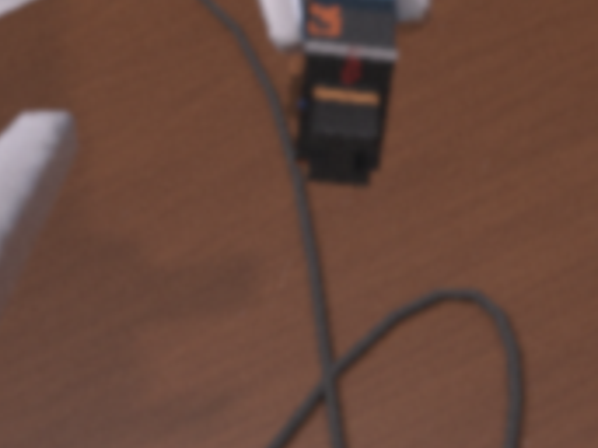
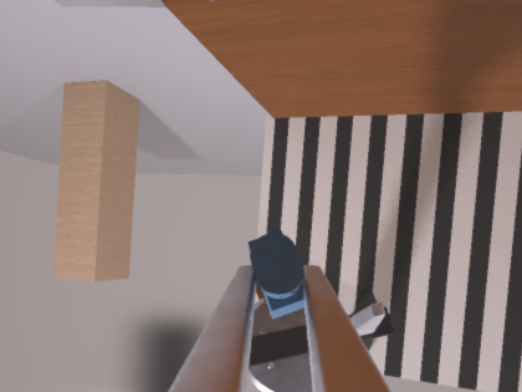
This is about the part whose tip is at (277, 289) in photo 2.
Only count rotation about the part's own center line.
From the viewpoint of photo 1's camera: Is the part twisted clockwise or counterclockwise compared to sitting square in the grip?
clockwise
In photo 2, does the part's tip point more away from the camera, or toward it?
away
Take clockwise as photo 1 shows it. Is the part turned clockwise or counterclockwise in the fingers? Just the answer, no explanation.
clockwise
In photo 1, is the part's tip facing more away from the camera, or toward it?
toward
